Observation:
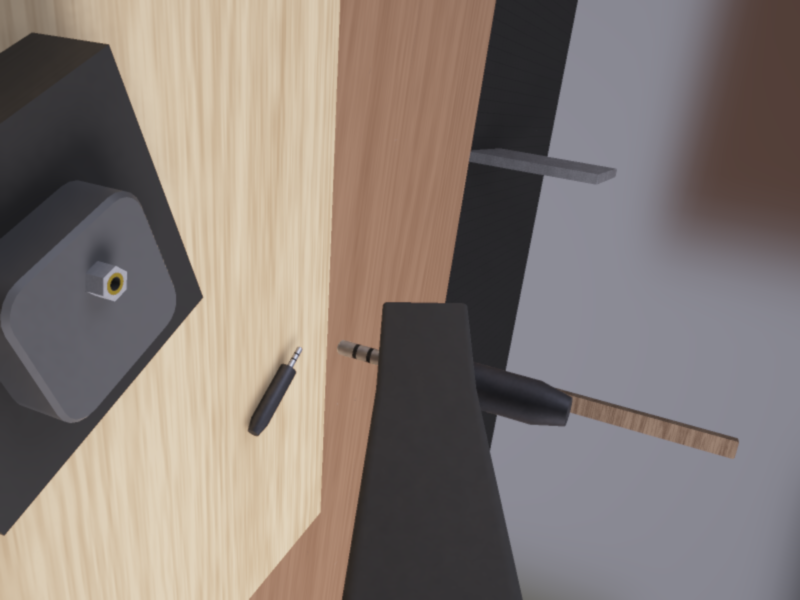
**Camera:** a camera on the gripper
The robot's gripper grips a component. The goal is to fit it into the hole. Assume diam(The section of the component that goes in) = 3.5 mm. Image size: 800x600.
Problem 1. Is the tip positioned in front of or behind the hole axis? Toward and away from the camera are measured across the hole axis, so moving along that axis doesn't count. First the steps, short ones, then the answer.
Tip at [339, 346], hole at [115, 283]
Gap along the axis ≈ 66.8 mm
Pushed straight in, it lands at [112, 281]
Its miss has a component of 2.9 px toward the viewer
Scale that way ≈ 2.59 px/mm
Offset = 2.9 / 2.59 = 1.1 mm
Final answer: In front
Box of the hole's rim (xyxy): [110, 276, 120, 290]
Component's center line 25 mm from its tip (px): [439, 375]
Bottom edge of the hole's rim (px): [113, 290]
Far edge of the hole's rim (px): [120, 285]
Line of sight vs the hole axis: 50°
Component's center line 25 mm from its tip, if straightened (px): [439, 375]
